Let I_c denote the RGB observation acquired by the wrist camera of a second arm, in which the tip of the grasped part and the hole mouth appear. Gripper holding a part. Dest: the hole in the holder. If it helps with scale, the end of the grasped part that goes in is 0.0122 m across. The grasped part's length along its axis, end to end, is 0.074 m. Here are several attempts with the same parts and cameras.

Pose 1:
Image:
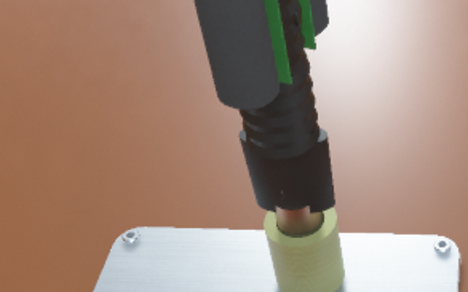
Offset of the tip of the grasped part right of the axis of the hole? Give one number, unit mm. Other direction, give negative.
0
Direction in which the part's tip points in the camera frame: [0.04, 0.69, 0.72]

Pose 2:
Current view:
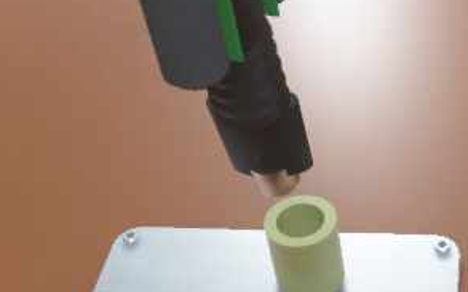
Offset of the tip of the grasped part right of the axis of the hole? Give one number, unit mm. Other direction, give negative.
-4
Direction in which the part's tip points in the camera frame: [0.08, 0.58, 0.81]

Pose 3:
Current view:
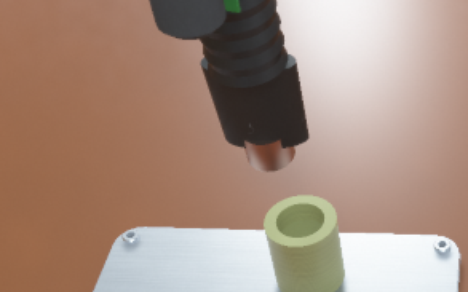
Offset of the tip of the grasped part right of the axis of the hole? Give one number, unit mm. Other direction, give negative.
-4
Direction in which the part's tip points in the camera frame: [0.06, 0.66, 0.75]

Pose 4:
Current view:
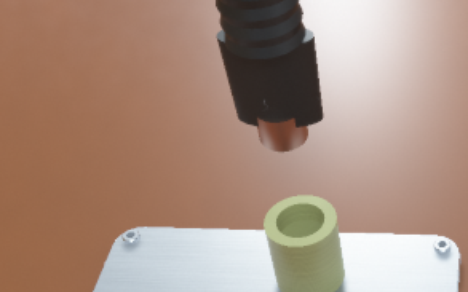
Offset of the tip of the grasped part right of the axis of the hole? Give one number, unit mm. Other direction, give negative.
0
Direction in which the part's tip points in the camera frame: [0.04, 0.69, 0.72]

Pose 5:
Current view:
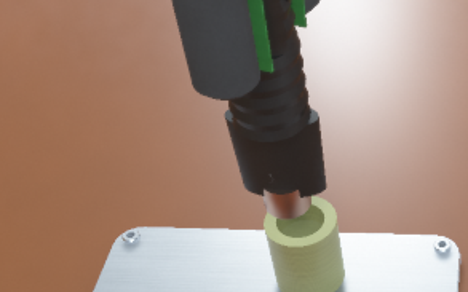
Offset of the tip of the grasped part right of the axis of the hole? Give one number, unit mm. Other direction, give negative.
-2
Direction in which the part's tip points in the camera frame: [0.02, 0.66, 0.75]

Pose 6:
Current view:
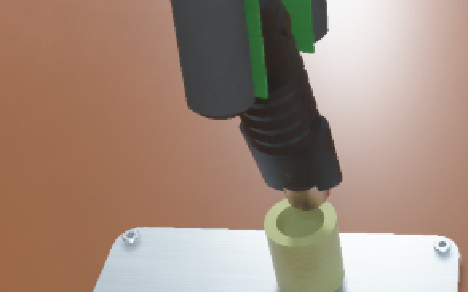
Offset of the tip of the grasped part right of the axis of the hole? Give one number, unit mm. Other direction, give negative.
+3
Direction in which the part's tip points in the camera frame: [0.09, 0.51, 0.85]

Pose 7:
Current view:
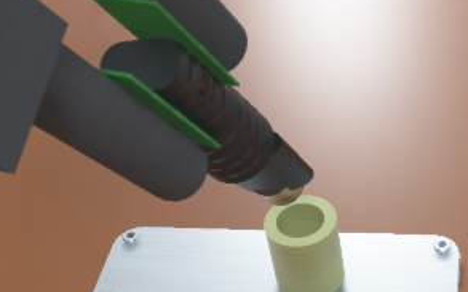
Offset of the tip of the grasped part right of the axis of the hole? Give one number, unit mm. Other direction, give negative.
-2
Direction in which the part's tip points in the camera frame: [0.22, 0.25, 0.94]

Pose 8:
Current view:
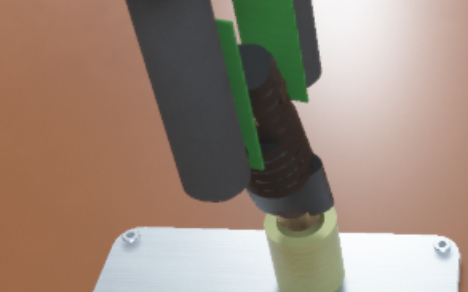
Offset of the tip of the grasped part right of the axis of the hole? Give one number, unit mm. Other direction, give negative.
0
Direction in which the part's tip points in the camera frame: [0.06, 0.36, 0.93]
